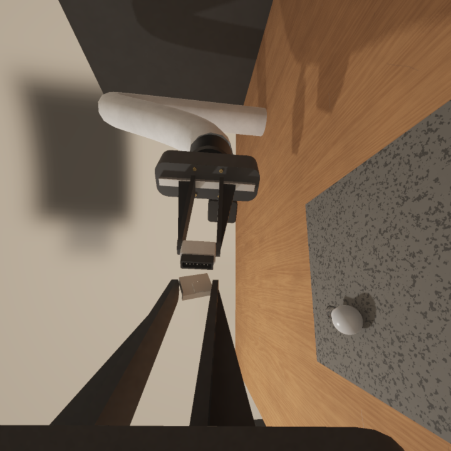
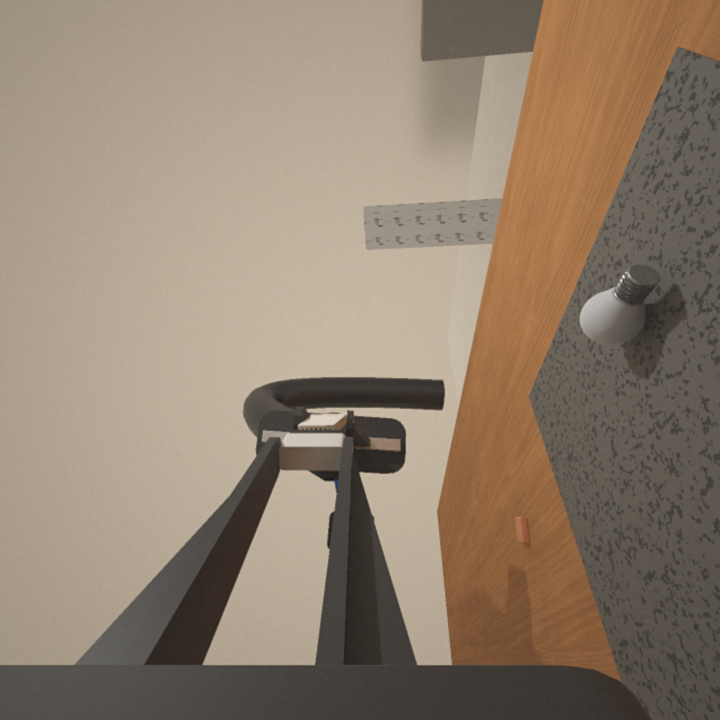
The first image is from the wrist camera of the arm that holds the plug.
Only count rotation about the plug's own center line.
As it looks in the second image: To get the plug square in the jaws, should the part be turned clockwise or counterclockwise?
clockwise

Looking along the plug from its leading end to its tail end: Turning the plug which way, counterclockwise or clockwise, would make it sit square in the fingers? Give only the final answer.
clockwise

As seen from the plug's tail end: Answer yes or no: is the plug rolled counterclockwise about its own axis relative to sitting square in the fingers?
no
